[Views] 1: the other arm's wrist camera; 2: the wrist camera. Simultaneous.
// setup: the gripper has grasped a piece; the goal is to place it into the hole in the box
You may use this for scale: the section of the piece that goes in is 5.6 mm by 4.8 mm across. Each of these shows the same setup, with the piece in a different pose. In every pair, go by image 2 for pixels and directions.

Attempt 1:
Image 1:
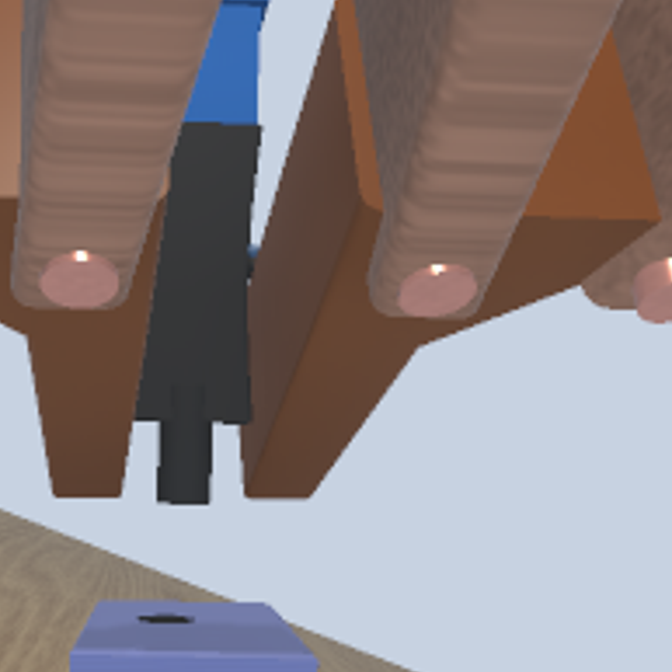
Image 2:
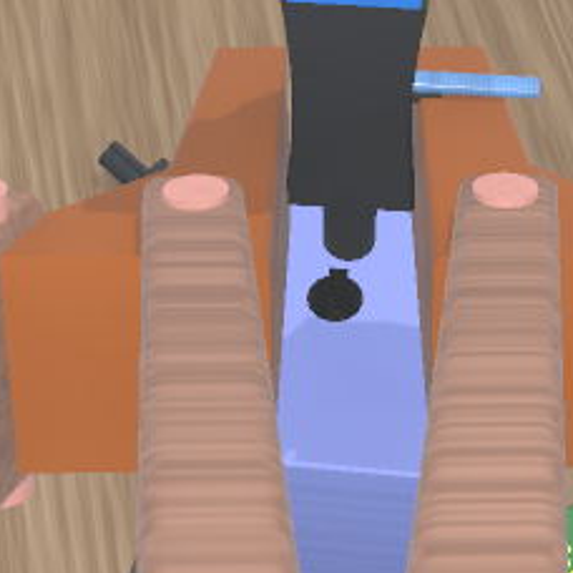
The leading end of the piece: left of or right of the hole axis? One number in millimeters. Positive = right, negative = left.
1.3
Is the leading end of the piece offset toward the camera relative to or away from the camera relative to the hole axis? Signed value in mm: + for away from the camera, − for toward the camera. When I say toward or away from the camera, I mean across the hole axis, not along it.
-0.8
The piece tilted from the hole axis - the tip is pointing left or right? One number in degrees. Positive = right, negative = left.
-0.6
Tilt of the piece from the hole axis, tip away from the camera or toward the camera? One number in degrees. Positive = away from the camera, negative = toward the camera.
-0.7

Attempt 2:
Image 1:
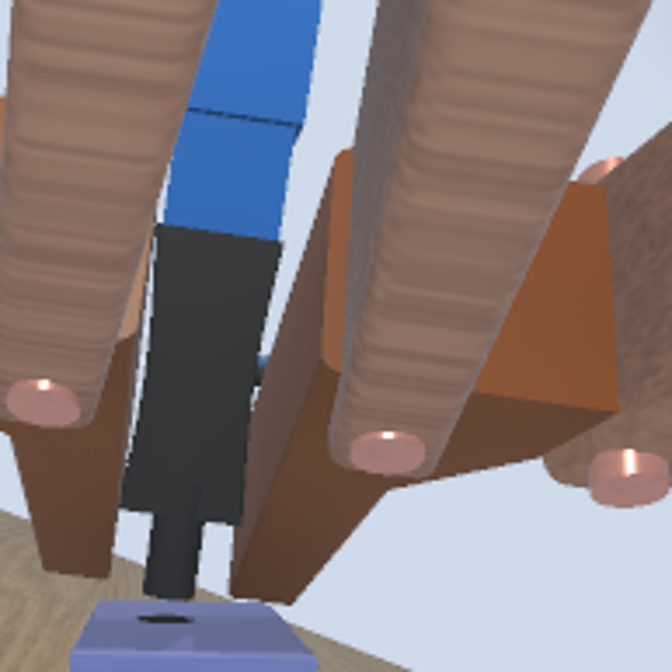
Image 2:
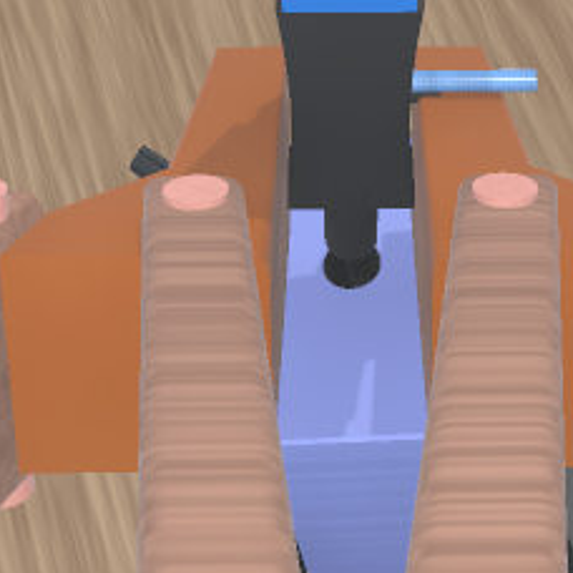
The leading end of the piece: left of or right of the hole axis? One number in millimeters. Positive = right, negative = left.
0.4
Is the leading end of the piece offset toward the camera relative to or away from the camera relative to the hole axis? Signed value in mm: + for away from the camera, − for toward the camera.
1.3
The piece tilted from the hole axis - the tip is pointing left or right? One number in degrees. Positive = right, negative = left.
-6.9
